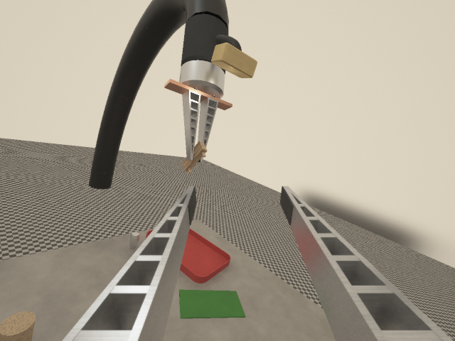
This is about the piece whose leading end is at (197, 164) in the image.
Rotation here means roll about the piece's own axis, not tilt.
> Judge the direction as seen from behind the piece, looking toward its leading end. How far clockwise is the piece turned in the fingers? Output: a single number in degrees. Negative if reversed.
-9.5
